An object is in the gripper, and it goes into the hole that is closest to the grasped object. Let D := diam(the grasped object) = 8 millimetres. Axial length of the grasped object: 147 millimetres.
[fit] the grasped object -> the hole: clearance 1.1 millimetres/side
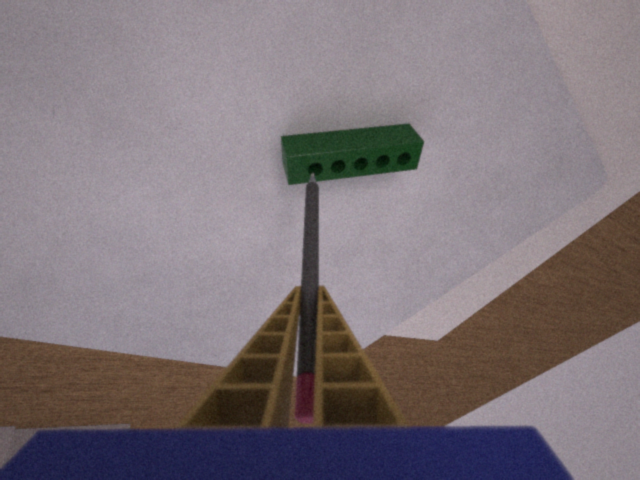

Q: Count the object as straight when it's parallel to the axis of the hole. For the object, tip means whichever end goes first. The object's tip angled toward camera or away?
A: away
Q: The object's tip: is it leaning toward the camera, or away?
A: away
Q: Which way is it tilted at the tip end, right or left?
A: right
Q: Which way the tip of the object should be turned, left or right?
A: It should be turned to the left.
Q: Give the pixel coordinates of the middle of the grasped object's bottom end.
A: [312, 173]
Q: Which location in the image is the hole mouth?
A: [315, 169]
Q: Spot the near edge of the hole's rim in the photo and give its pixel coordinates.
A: [313, 163]
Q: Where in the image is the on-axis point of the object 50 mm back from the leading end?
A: [311, 224]
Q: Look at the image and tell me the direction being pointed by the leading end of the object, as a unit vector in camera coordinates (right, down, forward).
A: [0.00, -0.69, 0.73]
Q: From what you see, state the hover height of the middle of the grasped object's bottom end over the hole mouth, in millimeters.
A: 2.2 mm
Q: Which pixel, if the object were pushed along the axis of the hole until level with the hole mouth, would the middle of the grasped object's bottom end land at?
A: [311, 171]
